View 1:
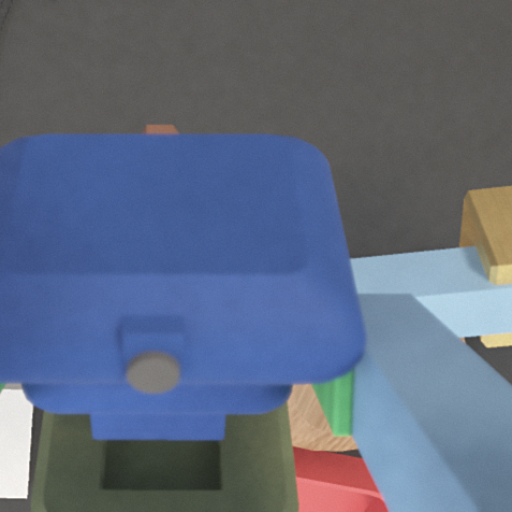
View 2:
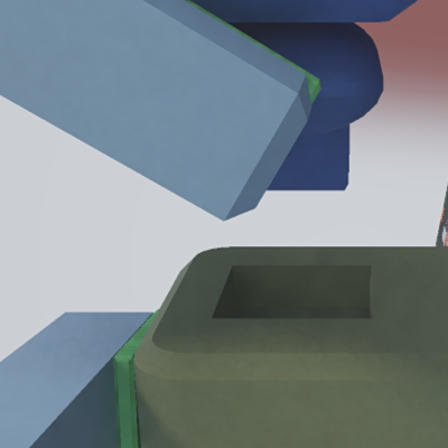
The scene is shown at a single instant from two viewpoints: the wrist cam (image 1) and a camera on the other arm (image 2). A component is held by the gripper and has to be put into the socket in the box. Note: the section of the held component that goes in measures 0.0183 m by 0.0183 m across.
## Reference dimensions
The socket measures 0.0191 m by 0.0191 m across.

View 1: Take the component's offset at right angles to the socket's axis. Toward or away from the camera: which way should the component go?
Away from the camera

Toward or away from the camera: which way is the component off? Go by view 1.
Toward the camera

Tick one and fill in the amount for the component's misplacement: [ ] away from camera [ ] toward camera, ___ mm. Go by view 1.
Toward camera, 2 mm
